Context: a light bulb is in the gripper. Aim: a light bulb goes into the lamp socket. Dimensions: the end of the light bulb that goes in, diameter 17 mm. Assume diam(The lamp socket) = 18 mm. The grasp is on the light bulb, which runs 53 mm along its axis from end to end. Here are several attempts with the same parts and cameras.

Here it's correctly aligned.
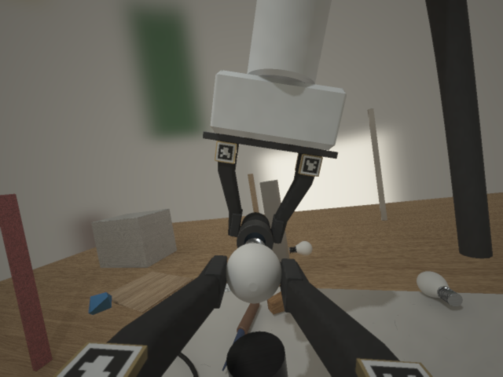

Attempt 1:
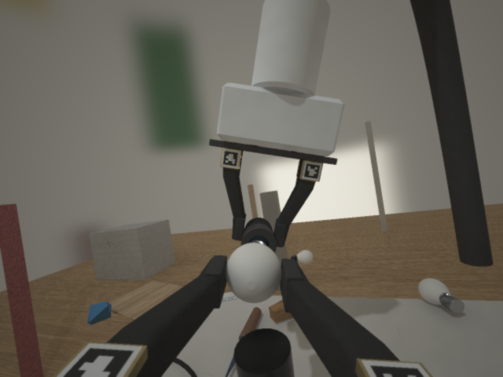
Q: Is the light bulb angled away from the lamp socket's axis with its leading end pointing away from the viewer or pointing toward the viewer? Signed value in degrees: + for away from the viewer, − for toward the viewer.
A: 0
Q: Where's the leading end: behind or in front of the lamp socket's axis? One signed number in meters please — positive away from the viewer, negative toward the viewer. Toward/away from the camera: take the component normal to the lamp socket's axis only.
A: -0.0013
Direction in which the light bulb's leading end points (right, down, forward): [0.08, -0.03, 1.00]
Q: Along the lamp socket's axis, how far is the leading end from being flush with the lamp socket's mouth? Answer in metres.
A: Unclear from this far: probably 0.0000 to 0.0190 m. A closer look would help.

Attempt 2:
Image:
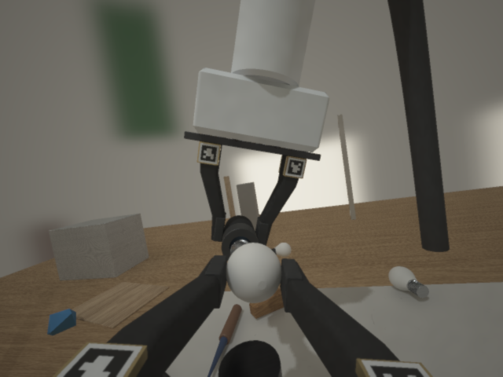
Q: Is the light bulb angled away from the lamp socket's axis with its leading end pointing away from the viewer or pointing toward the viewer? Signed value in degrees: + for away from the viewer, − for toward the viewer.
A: 0
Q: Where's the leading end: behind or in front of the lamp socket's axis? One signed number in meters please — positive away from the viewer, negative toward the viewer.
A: -0.0005
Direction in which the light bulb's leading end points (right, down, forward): [-0.26, -0.06, 0.96]
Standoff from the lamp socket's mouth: 0.0073 m

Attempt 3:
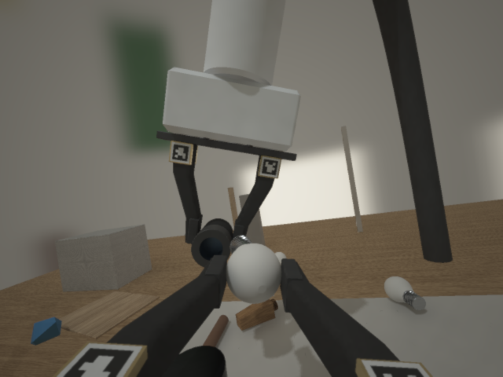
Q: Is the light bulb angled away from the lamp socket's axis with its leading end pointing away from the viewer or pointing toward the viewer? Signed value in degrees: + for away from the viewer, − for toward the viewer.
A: -6
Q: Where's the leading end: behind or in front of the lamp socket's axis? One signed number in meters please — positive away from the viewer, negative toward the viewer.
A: -0.0080
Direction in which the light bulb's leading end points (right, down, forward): [-0.26, -0.17, 0.95]
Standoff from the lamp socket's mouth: 0.0026 m

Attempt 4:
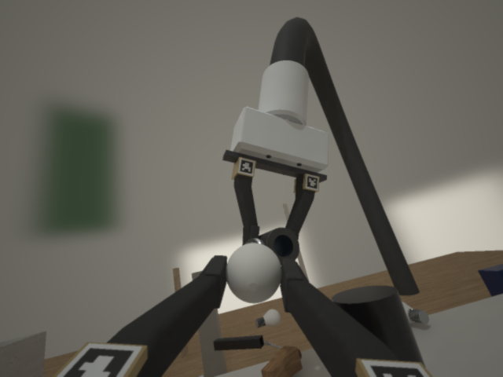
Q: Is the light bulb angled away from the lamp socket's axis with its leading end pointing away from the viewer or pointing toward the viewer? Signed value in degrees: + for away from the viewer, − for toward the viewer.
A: +26
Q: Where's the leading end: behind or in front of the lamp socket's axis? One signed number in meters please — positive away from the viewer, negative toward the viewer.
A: -0.0269
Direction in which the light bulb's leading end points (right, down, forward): [0.03, -0.09, 1.00]
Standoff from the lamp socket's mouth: 0.0043 m

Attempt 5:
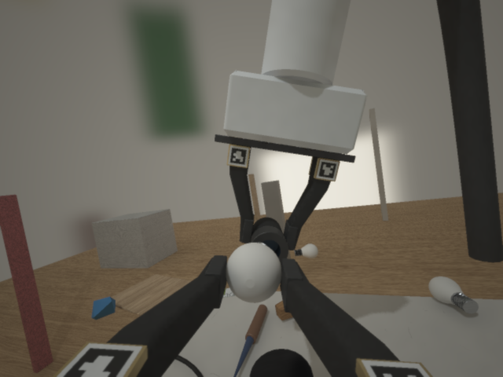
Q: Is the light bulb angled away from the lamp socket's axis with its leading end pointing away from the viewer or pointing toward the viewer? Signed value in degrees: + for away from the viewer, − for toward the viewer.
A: +6
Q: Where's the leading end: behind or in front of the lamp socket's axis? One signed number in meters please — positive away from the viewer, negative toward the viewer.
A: -0.0011
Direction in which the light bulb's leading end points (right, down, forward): [0.13, 0.01, 0.99]
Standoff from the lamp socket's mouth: 0.0049 m

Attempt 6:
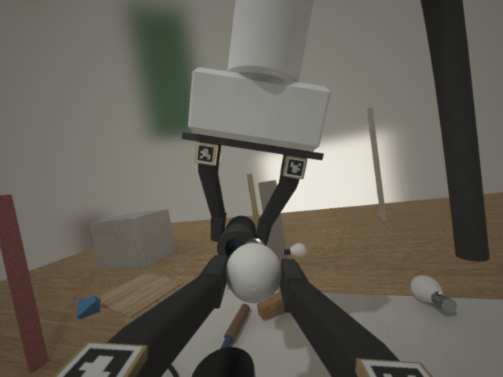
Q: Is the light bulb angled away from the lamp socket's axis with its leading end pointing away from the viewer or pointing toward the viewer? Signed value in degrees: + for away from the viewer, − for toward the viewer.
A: 0
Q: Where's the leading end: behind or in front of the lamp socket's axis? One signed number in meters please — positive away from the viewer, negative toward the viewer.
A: -0.0041
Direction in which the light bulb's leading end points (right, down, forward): [0.03, -0.09, 1.00]
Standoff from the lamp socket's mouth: 0.0030 m

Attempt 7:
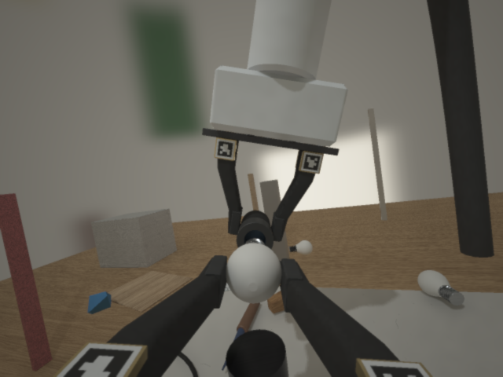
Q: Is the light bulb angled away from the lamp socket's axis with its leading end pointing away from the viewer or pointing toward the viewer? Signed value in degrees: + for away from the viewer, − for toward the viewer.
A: 0
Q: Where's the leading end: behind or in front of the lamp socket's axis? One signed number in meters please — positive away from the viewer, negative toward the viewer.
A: +0.0026
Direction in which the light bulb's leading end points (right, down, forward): [0.03, -0.08, 1.00]
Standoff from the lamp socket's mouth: 0.0100 m
